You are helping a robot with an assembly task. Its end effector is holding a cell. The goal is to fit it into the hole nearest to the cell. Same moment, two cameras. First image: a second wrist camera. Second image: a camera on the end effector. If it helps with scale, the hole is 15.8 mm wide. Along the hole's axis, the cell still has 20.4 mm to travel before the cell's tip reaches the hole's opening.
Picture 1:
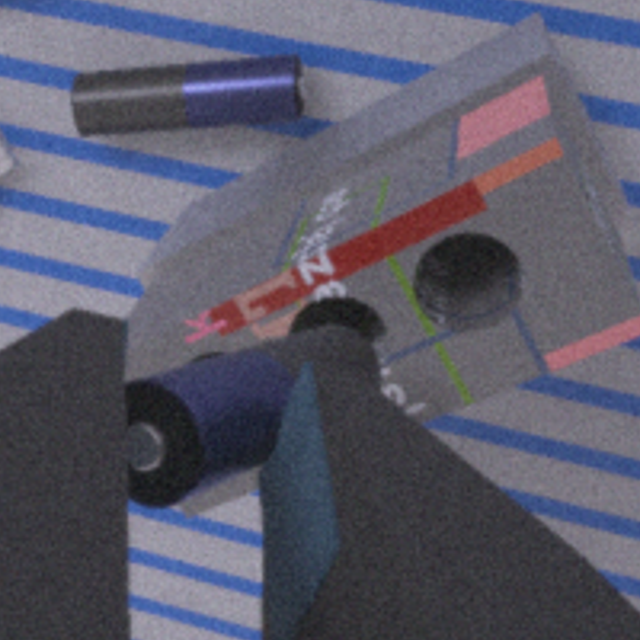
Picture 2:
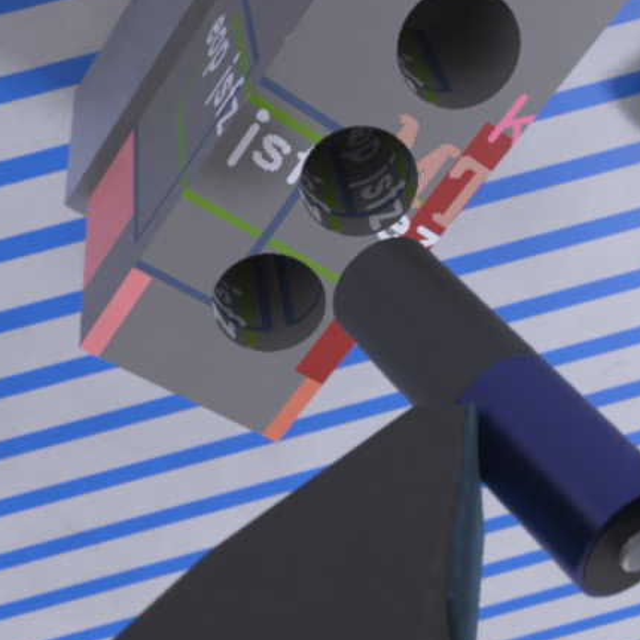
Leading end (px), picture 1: (334, 375)
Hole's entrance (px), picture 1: (337, 342)
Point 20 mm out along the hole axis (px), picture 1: (323, 396)
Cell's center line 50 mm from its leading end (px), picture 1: (146, 445)
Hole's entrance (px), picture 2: (359, 182)
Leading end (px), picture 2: (382, 286)
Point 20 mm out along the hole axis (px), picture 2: (381, 256)
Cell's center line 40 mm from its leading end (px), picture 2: (577, 485)
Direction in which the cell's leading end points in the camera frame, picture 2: [-0.54, -0.61, 0.58]
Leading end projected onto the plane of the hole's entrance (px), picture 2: (360, 210)
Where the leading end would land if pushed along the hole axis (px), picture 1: (348, 321)
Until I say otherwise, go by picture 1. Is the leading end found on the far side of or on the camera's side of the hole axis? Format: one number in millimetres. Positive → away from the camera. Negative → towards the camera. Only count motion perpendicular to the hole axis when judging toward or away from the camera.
-3.9
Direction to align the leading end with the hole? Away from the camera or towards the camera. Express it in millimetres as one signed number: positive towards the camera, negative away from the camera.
-3.9
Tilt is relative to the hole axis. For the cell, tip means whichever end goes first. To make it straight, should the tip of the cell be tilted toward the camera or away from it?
The tip should be tilted 10° toward the camera.
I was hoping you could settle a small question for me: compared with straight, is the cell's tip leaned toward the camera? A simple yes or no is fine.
No
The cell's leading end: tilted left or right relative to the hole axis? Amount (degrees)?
Right, 20°
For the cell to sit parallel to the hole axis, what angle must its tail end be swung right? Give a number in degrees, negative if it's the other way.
+20
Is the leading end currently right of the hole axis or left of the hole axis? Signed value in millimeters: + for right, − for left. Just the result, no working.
+0.8
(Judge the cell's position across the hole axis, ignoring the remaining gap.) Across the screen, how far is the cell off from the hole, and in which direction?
0.8 mm to the right
